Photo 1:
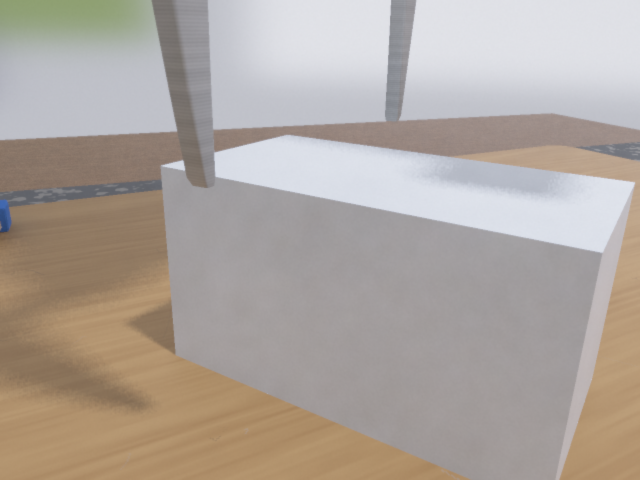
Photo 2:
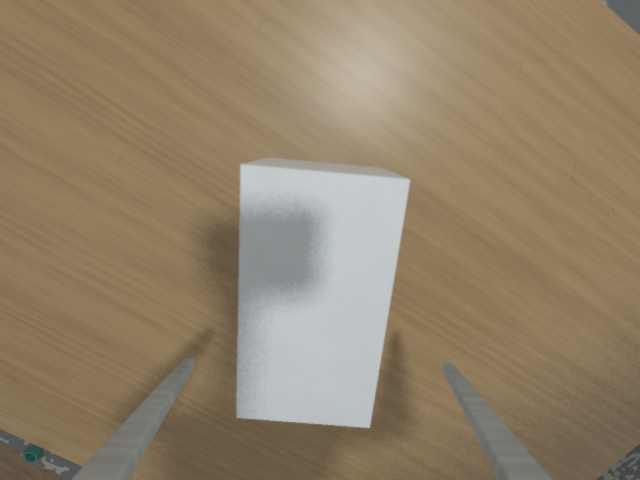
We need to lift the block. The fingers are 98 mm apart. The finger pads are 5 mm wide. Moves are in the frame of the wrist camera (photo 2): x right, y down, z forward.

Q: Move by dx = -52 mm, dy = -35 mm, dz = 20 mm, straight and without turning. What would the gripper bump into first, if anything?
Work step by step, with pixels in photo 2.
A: Path of the gripper's tip: [318, 364] to [204, 270]
Height above the table: 65 mm to 36 mm
After 28 mm, a finger hits the block at [385, 327].
Answer: The block

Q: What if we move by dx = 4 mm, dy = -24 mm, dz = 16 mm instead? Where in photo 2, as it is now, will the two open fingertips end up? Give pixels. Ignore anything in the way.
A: [216, 294] and [438, 299]

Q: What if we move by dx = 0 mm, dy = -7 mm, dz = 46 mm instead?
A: [227, 316] and [410, 320]

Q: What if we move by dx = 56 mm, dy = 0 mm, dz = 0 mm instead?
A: [335, 361] and [584, 367]

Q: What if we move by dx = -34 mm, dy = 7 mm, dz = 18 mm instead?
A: [133, 363] and [351, 367]
